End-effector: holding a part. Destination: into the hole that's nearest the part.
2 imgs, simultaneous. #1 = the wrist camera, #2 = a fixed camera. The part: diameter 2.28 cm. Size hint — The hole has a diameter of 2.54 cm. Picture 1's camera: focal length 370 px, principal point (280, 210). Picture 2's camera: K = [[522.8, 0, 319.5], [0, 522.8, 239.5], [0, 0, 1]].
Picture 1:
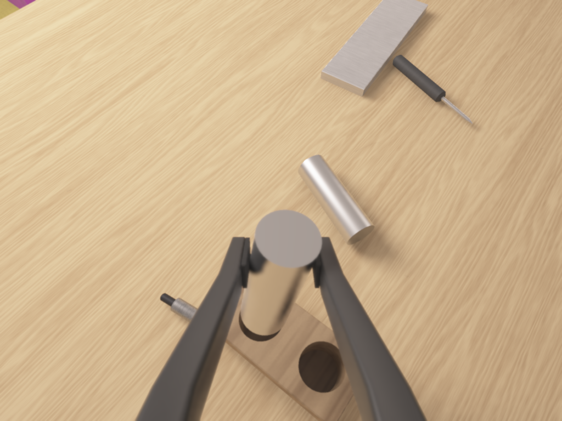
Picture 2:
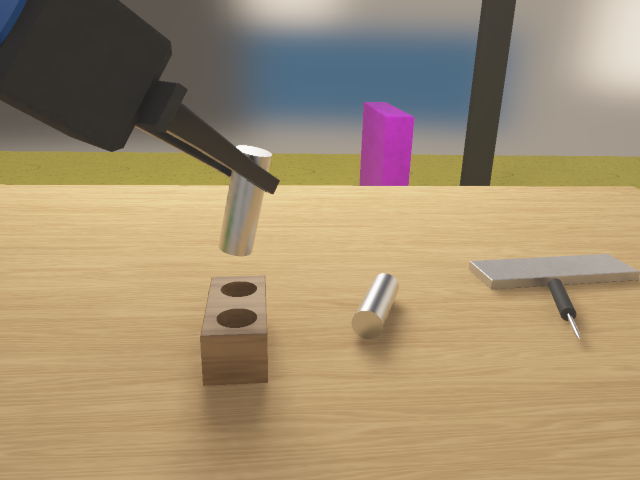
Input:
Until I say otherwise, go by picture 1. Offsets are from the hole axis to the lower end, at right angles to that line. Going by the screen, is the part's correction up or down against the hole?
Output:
The correction is up on the screen.
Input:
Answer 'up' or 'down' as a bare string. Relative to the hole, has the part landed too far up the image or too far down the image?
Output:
down
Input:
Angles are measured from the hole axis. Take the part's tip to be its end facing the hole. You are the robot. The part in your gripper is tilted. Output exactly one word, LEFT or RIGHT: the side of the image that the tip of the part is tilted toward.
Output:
LEFT
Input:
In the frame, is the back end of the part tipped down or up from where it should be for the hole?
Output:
up
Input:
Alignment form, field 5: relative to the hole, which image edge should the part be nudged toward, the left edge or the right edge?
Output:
Left edge
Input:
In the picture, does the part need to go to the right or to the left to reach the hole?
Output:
It needs to go to the left.
